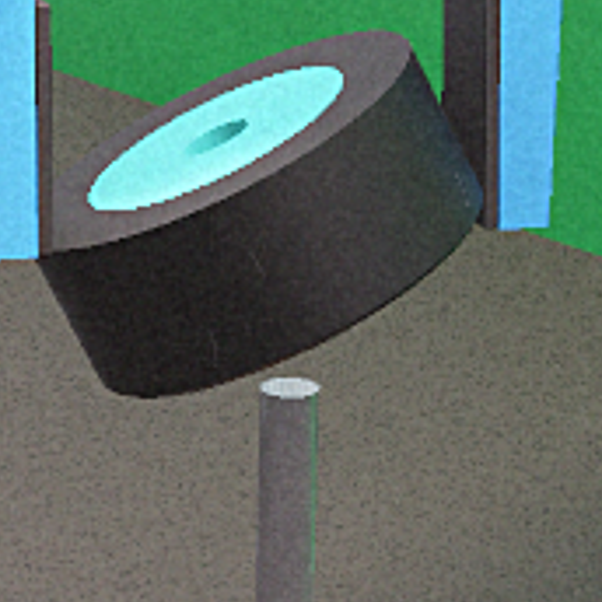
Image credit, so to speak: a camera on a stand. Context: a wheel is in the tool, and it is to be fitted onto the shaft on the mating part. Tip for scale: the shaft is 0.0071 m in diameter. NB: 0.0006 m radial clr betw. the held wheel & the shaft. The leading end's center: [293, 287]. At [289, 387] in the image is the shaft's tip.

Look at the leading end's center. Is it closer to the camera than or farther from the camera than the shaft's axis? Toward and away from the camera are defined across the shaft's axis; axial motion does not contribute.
farther

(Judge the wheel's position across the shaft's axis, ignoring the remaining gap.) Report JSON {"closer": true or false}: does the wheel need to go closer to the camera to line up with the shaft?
{"closer": true}

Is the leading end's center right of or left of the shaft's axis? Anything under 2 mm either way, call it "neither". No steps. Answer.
neither

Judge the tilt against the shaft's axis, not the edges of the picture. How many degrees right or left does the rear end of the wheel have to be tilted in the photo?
27.6° right.

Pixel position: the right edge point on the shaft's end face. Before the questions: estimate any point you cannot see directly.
[319, 388]

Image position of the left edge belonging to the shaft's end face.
[260, 386]

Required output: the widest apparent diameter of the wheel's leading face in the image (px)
426 px

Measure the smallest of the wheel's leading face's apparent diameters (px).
124 px

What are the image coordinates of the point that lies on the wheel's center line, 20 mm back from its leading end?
[217, 142]

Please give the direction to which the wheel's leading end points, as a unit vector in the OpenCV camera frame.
[0.40, 0.84, 0.36]

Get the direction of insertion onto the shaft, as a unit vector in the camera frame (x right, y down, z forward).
[-0.06, 0.94, 0.33]

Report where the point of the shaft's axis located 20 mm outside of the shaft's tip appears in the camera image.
[294, 226]

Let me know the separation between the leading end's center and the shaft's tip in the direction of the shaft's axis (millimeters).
11.5 mm

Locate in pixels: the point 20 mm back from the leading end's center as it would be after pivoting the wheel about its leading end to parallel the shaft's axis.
[298, 125]

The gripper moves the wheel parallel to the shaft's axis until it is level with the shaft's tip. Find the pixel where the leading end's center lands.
[291, 378]

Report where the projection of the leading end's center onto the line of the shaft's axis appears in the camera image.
[292, 295]
